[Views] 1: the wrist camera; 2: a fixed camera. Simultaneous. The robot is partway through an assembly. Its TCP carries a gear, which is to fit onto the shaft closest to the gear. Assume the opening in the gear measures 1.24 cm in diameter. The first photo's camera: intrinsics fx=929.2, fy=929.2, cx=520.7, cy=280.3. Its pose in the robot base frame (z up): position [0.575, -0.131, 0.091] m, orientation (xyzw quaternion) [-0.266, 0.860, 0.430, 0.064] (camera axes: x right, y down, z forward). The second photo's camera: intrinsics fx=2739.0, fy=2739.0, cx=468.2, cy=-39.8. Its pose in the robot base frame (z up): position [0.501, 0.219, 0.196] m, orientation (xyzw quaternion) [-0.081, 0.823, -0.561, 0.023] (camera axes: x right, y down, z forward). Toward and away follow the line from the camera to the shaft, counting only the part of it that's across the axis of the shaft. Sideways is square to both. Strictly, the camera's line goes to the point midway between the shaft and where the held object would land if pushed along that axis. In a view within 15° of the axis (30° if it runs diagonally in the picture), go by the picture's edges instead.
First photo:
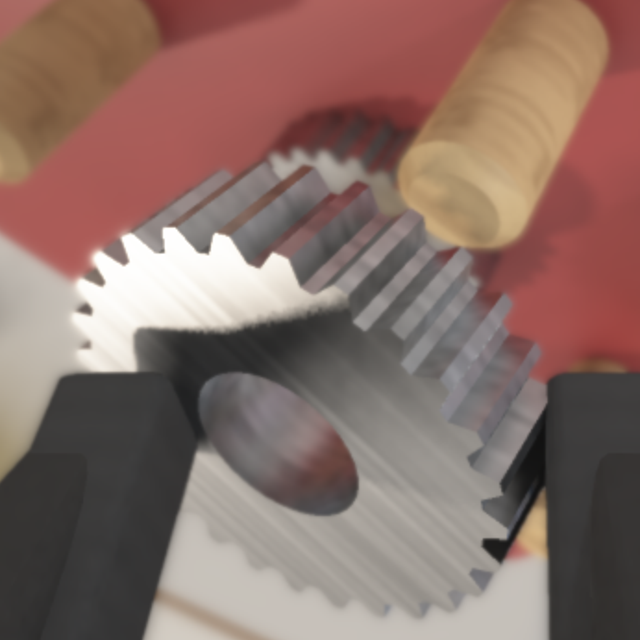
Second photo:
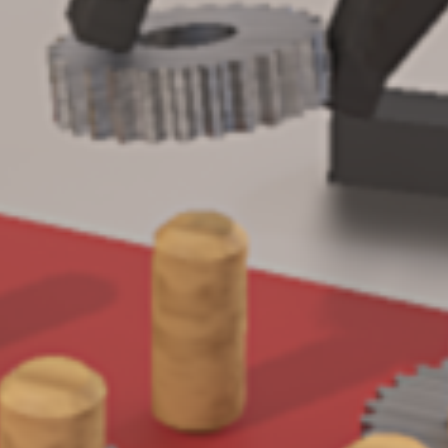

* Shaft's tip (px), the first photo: (453, 211)
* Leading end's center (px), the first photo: (347, 367)
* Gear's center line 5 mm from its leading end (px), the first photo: (307, 412)
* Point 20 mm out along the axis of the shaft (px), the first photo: (342, 402)
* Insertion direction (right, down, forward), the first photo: [0.34, -0.71, 0.62]
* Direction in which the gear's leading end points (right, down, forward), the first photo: [0.40, -0.55, 0.74]
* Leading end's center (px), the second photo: (193, 104)
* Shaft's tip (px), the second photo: (200, 225)
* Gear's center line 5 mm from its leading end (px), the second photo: (189, 64)
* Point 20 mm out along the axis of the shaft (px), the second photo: (203, 75)
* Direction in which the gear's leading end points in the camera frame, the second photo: [0.07, 0.97, 0.21]
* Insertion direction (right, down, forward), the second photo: [-0.05, 0.93, 0.37]
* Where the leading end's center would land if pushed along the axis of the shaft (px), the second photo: (190, 229)
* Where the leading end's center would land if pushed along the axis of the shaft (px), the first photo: (438, 214)

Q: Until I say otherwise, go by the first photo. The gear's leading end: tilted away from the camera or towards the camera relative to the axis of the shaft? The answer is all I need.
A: Away

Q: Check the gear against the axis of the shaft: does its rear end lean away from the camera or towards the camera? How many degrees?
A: 8° towards

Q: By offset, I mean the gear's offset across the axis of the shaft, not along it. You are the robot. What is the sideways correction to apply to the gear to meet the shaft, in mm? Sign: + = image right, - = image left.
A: +1 mm

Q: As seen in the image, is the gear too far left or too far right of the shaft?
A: Too far left

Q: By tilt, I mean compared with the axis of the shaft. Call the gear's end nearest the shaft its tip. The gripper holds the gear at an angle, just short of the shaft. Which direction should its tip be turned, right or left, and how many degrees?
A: Left, 8 degrees

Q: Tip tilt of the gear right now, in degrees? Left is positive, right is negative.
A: -8°

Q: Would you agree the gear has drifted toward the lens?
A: No

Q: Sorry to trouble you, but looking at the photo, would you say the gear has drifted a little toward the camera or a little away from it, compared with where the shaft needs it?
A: away
